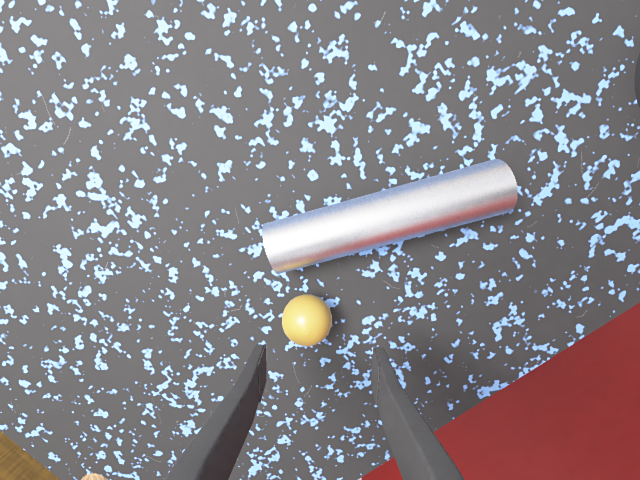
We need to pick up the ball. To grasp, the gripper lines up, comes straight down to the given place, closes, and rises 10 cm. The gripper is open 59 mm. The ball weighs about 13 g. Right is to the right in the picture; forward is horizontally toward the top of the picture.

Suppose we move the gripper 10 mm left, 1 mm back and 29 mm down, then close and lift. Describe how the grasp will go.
It slips out of the fingers as they lift.

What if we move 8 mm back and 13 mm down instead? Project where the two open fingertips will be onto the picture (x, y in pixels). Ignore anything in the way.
(270, 361) and (368, 363)

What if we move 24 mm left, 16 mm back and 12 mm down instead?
(231, 373) and (328, 375)

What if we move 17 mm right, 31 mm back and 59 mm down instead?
(304, 351) and (380, 353)

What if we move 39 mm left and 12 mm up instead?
(187, 375) and (299, 378)

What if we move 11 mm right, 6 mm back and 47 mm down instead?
(294, 329) and (376, 331)

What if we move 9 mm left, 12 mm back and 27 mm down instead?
(260, 353) and (350, 355)

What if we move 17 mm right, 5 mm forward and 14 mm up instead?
(295, 370) and (411, 373)
